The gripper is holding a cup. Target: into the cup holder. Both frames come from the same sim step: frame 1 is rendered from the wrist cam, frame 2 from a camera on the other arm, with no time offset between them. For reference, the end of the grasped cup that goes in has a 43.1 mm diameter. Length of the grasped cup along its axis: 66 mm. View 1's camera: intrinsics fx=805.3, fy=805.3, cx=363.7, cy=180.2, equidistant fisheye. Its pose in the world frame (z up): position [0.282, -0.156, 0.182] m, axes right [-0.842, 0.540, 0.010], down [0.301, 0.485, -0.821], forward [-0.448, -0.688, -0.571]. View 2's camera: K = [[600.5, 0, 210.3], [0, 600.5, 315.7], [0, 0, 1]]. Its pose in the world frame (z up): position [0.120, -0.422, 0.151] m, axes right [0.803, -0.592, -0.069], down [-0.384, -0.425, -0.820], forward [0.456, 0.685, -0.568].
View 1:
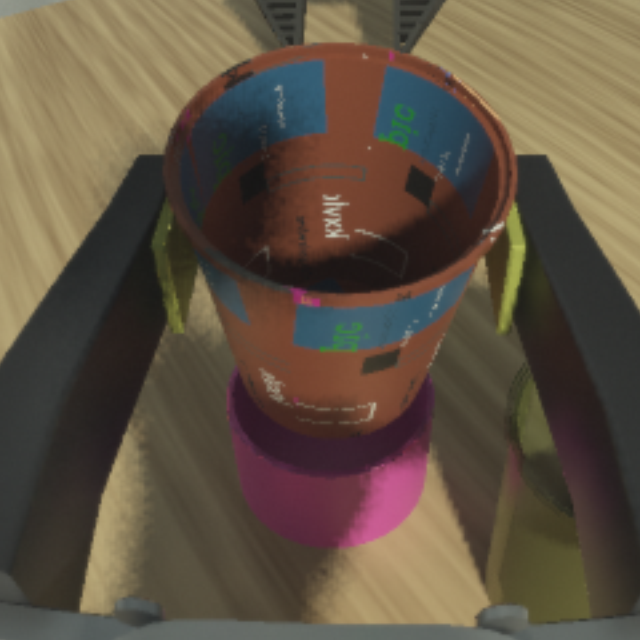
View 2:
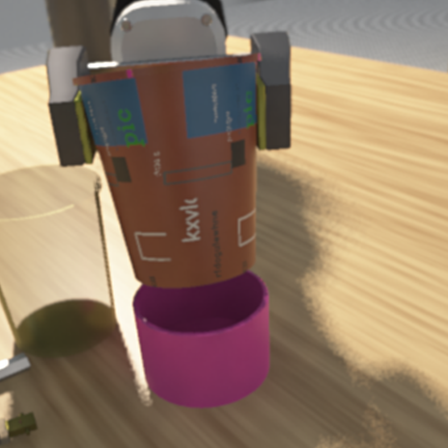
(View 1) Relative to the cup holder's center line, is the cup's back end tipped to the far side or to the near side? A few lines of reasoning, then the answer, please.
Leading end at [332, 353]
50 mm back along its center line: [338, 213]
If it were straight, that would be at [328, 173]
The difference has a component of 34.8 px to the near side
At about 3.16 px/mm, that's 34.8 / 3.16 = 11.0 mm
Its back end leans asin(11.0 / 50) = 13° that way, so its leading end points to the far side
Final answer: Near side

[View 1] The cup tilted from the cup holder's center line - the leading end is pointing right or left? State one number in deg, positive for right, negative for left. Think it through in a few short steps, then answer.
Leading end at [332, 353]
50 mm back along its center line: [338, 213]
If it were straight, that would be at [328, 173]
The difference has a component of 8.3 px right
At about 5.41 px/mm, that's 8.3 / 5.41 = 1.5 mm
Its back end leans asin(1.5 / 50) = 2° that way, so its leading end points left
Final answer: -2

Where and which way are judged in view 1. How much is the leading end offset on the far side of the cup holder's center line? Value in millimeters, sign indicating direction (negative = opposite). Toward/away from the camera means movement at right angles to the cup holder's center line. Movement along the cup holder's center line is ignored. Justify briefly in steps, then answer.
View 1: leading end at [332, 353], cup holder at [330, 391]
View 2: leading end at [194, 266], cup holder at [199, 294]
Let g be the gap along the axis, d the offset away from view 1's camera, and s the offset to the right in view 1
s ≈ 0.8 mm
In view 1 it looks 8.6 mm out along the axis: 0.65 g + 0.76 d = 8.6
In view 2 it looks 10.2 mm out along the axis: 0.84 g - 0.54 d - 0.03 s = 10.2
Solving: g = 12.5 mm, d = 0.6 mm
Final answer: 0.6

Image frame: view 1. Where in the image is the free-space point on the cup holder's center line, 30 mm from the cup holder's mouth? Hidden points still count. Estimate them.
[327, 300]

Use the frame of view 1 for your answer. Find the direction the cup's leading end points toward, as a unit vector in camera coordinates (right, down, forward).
[-0.05, 0.67, 0.74]

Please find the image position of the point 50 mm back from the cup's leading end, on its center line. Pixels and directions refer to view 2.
[174, 118]

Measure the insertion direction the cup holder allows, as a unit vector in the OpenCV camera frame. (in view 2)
[0.07, 0.82, 0.57]

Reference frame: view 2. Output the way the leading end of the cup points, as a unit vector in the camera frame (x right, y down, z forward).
[0.12, 0.92, 0.37]

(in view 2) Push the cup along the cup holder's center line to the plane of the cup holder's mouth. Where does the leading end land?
[197, 296]

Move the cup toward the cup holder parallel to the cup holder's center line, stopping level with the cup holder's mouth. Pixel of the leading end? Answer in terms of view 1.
[333, 389]

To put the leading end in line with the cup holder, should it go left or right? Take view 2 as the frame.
Right
